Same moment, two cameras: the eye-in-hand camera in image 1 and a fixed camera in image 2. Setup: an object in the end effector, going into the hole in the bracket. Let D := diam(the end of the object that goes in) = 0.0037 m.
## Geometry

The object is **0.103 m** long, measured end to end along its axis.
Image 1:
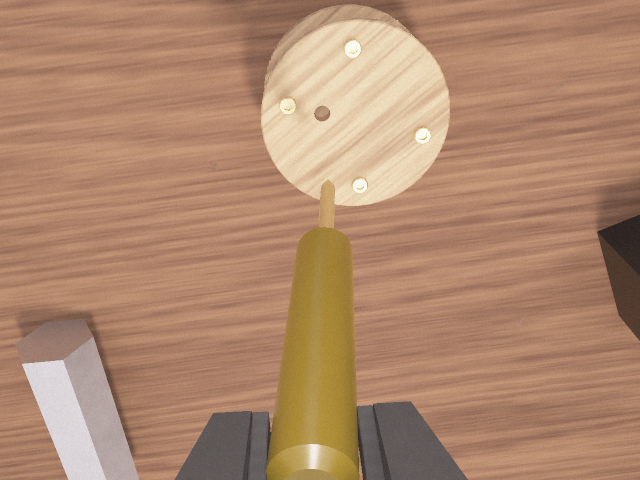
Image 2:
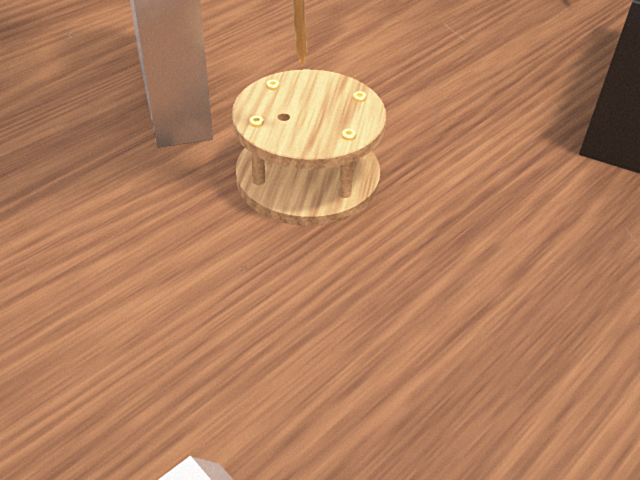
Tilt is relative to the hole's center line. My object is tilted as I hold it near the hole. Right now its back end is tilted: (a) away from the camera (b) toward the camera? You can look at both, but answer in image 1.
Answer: b

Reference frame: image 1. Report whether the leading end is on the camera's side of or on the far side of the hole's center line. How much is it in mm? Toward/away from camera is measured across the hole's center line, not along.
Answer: Far side, 10.5 mm

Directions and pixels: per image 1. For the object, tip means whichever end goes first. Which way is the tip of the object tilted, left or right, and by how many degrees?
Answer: Right, 4.3 degrees
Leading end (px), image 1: [328, 180]
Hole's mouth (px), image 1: [322, 113]
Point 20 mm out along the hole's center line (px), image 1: [325, 134]
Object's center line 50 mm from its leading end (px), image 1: [323, 273]
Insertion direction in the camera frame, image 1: [-0.05, -0.48, 0.87]
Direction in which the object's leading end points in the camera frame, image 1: [0.03, -0.47, 0.88]
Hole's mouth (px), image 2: [283, 117]
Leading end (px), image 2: [302, 65]
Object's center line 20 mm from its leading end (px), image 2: [299, 11]
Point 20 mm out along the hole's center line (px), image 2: [283, 69]
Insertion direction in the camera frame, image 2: [-0.03, 0.71, 0.70]
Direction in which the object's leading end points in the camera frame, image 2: [0.04, 0.68, 0.73]
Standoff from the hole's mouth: 26.7 mm
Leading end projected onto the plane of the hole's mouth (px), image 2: [301, 130]
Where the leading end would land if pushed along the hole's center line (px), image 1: [323, 147]

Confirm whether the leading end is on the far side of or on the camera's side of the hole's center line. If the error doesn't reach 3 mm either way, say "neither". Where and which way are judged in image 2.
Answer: Camera's side

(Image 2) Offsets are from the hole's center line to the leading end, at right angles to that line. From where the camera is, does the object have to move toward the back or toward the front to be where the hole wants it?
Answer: back
